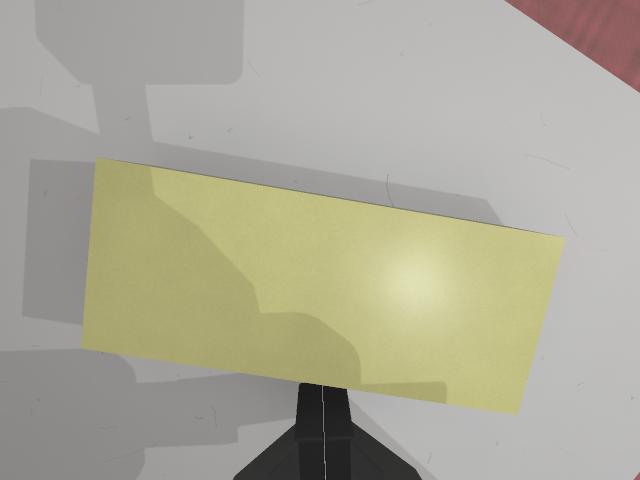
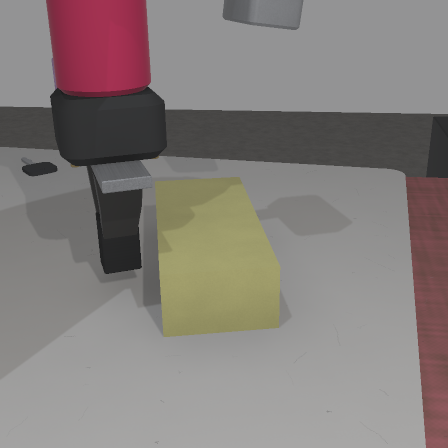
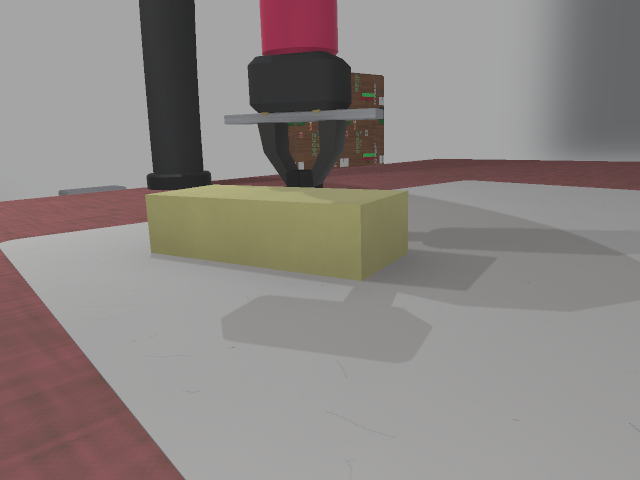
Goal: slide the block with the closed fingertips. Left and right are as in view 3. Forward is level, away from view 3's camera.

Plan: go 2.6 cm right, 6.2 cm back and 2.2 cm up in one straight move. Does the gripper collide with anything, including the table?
Yes
